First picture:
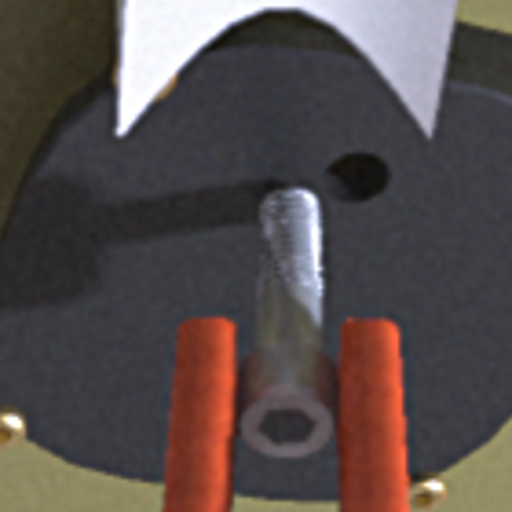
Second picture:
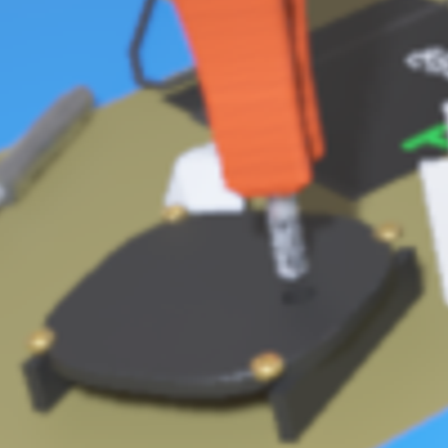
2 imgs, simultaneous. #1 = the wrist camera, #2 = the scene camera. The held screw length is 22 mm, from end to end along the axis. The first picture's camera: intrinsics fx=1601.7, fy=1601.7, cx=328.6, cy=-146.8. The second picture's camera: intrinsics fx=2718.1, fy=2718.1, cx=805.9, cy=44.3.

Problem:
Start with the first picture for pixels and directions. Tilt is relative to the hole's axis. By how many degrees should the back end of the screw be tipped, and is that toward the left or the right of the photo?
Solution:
6°, toward the right.
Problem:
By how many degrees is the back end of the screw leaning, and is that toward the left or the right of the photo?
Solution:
6°, toward the left.
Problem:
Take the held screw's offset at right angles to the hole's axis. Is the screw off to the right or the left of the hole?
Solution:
It's off to the left.
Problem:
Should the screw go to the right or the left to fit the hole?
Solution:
It should go to the right.
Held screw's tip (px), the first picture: (289, 208)
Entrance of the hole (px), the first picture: (356, 178)
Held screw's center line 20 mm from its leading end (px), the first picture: (287, 400)
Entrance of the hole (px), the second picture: (298, 295)
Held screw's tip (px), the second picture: (293, 270)
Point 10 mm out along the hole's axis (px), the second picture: (287, 243)
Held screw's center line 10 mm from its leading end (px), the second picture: (283, 216)
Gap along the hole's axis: 1.5 mm
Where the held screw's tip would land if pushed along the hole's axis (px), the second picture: (295, 278)
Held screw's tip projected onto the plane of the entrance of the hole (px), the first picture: (288, 196)
